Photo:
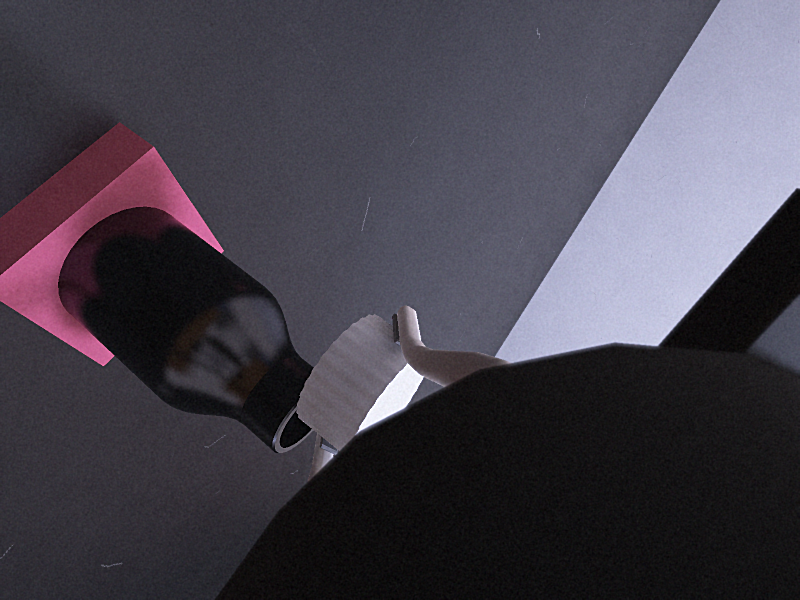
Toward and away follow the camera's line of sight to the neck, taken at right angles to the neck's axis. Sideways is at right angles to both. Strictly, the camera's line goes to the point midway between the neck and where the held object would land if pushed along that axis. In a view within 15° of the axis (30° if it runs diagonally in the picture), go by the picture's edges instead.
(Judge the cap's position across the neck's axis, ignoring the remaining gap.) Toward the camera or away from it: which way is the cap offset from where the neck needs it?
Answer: Toward

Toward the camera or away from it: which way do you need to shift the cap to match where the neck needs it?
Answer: Away

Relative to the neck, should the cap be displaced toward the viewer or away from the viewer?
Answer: Away from the viewer

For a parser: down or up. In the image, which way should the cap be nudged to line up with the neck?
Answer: down

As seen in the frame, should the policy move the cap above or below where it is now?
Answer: Below

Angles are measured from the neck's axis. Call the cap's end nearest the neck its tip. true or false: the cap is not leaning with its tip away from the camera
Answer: true

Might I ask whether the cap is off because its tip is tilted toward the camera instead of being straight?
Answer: Yes
